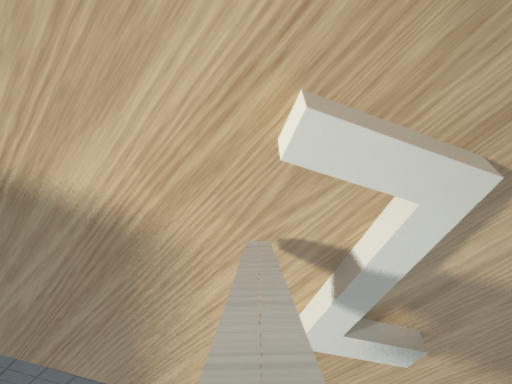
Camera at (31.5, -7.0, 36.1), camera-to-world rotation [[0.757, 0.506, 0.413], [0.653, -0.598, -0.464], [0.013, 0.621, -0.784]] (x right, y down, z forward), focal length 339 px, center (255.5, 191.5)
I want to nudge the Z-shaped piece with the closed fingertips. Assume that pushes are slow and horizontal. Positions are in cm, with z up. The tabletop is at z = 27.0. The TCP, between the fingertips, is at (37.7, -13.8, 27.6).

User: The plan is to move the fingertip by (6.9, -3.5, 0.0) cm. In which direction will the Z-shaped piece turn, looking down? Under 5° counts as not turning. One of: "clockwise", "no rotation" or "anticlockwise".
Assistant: anticlockwise
